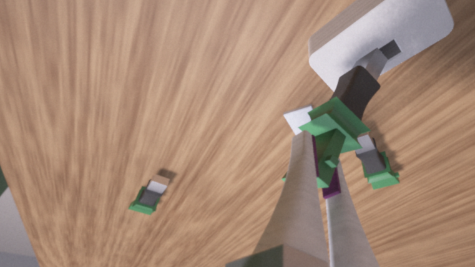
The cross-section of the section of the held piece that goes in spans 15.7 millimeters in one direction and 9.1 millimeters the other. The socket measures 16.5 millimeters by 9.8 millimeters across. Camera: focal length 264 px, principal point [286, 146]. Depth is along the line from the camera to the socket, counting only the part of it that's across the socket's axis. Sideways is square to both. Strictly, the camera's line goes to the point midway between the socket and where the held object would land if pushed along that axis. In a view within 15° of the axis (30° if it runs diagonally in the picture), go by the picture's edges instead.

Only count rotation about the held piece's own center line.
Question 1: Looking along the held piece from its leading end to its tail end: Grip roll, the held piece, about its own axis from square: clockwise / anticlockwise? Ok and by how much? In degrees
Clockwise, 16°
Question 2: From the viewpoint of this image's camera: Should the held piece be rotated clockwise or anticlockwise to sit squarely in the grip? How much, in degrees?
Clockwise, 16°
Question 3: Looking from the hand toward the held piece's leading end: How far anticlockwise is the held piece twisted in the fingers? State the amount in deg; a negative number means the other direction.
16
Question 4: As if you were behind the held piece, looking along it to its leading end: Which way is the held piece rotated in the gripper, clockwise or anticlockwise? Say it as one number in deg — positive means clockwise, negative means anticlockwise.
-16
